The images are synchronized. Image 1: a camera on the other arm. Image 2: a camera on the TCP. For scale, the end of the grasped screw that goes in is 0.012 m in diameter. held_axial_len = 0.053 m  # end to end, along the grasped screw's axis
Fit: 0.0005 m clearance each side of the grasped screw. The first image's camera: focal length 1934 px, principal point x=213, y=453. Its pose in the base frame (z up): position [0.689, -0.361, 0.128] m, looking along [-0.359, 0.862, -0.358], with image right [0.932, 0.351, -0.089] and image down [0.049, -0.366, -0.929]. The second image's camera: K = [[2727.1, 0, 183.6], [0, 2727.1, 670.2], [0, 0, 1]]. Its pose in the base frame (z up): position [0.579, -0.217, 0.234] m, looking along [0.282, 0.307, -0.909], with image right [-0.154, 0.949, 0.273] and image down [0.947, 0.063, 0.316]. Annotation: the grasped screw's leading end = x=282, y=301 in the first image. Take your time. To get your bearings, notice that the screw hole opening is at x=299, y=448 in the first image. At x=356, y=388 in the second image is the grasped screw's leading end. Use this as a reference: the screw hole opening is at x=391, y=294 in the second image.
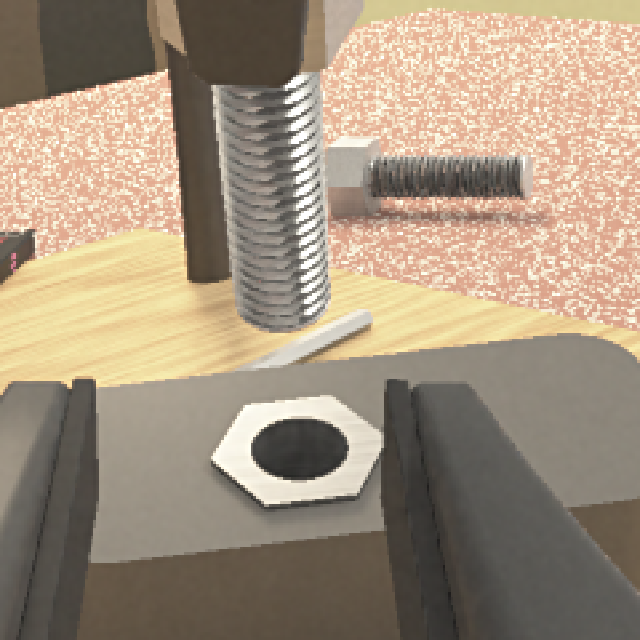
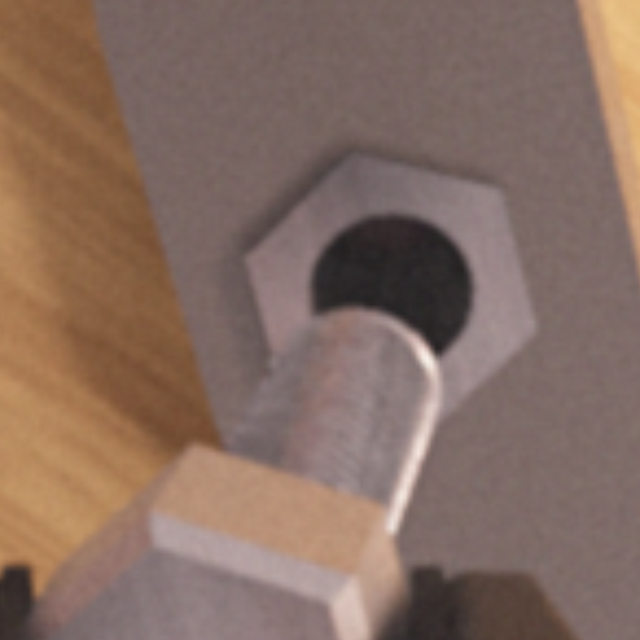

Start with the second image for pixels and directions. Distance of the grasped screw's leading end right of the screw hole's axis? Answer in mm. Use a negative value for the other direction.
-2.8
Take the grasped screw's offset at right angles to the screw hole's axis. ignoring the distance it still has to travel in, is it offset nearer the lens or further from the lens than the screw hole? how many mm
nearer the lens, 1.3 mm
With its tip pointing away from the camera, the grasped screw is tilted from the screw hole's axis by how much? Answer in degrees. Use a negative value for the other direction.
1
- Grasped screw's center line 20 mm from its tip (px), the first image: x=273, y=176
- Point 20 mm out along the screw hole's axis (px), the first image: x=295, y=325
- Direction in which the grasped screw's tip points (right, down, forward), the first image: [0.08, 0.65, 0.76]
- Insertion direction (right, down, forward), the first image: [0.05, 0.76, 0.65]
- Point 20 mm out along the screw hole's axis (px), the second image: x=396, y=377
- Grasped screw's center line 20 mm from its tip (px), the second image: x=307, y=489
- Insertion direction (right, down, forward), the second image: [0.05, -0.42, 0.91]
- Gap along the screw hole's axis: 25.8 mm
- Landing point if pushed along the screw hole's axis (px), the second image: x=354, y=280
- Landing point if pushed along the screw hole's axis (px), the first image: x=288, y=462
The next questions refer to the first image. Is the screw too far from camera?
No
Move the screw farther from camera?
Yes
